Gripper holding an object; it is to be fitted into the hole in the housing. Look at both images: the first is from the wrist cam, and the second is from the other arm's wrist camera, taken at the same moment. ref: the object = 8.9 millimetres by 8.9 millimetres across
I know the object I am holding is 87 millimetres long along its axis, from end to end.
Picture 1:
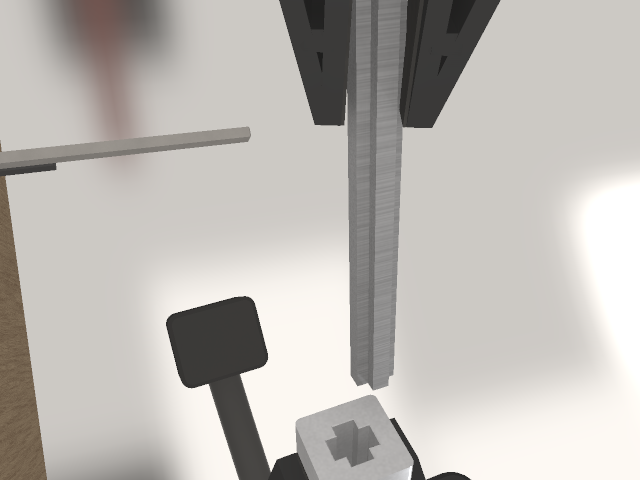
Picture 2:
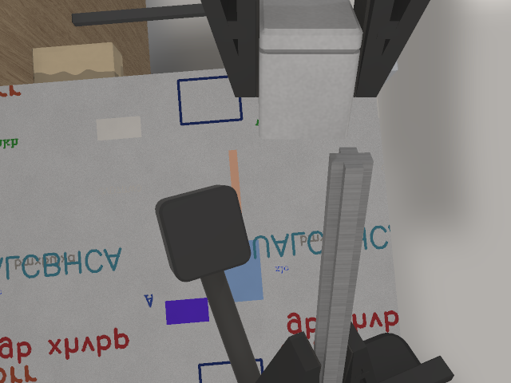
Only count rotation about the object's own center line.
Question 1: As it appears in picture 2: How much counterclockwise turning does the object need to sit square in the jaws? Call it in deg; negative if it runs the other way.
21
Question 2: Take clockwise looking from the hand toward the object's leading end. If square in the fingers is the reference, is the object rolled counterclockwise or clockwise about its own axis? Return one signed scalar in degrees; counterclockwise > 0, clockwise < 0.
21
